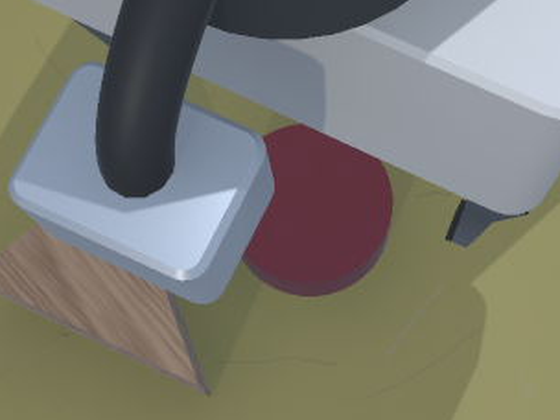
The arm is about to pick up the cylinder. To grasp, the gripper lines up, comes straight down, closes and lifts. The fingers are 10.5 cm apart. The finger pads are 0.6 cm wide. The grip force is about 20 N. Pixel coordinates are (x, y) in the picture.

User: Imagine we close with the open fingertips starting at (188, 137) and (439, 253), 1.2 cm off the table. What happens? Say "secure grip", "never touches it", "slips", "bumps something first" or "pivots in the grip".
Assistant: secure grip
